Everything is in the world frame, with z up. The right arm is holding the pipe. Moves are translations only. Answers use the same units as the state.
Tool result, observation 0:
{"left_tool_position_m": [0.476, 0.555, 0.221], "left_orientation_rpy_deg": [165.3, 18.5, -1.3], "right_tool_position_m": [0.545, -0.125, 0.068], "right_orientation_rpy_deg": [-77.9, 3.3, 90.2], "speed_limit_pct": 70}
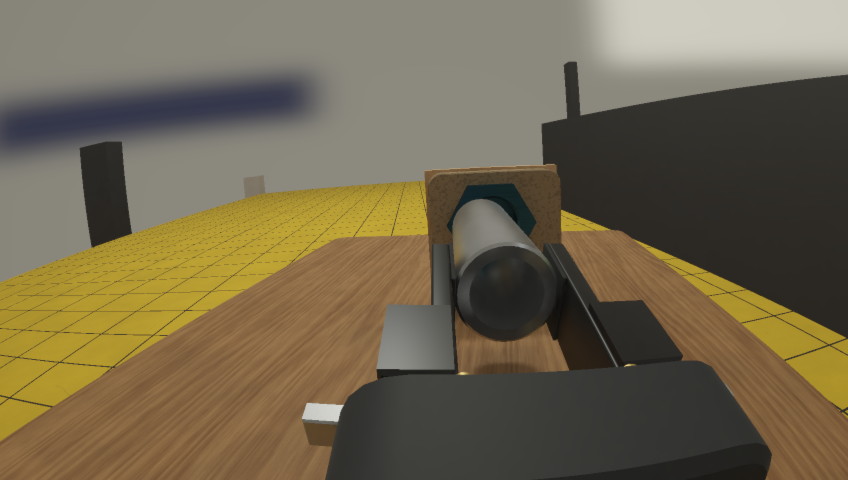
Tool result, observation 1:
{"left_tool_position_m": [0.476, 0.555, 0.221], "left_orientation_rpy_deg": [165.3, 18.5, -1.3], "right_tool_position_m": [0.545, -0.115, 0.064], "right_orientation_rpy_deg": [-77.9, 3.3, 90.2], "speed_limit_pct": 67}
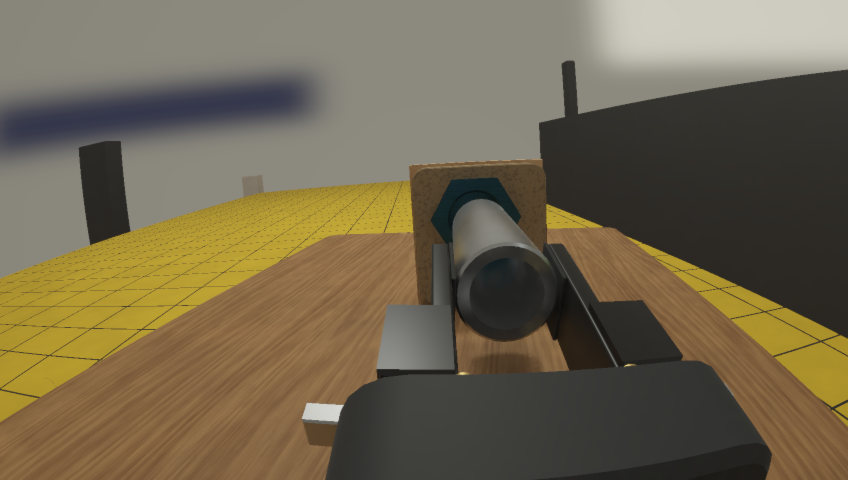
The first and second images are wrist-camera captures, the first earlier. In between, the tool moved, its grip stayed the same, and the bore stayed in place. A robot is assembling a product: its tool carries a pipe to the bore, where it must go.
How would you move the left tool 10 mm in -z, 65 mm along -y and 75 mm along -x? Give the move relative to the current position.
[-0.075, -0.065, -0.010]

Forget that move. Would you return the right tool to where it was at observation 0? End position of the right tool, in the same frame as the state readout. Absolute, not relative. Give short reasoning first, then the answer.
Now at [0.545, -0.115, 0.064]
Move by [0.000, -0.010, 0.004]
x: 0.545 + 0.000 = 0.545
y: -0.115 - 0.010 = -0.125
z: 0.064 + 0.004 = 0.068
=> [0.545, -0.125, 0.068]
